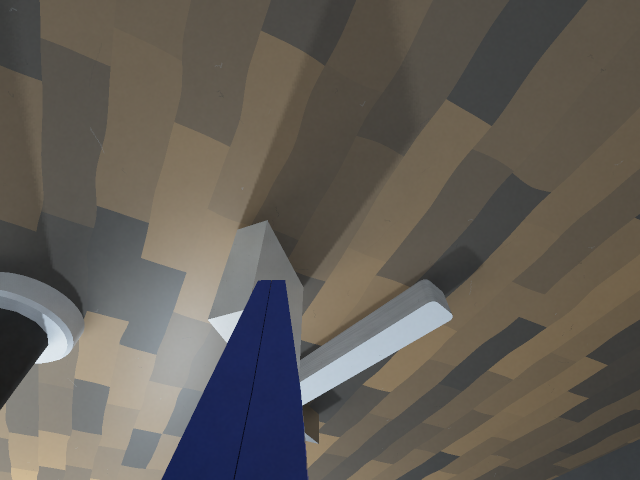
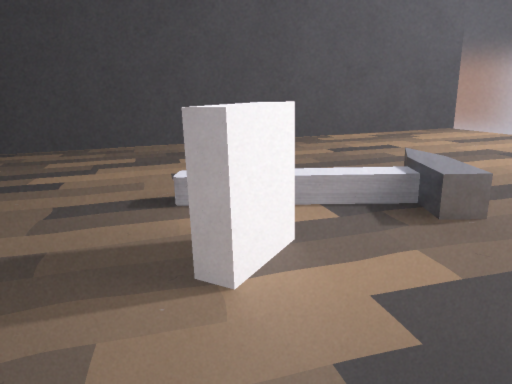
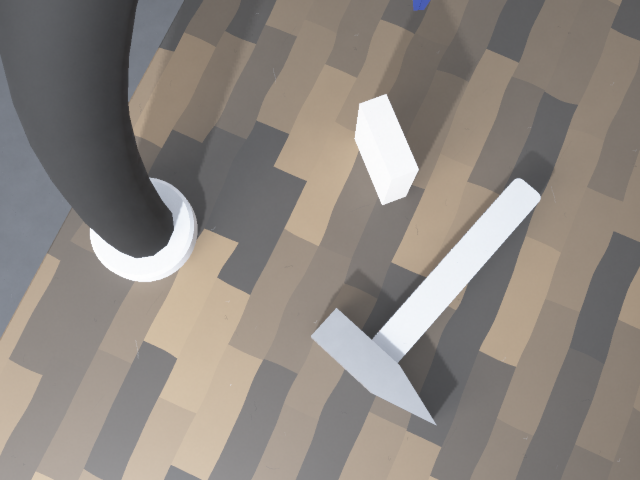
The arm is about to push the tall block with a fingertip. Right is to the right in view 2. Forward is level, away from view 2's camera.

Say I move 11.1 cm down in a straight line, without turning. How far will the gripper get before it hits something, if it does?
All the way
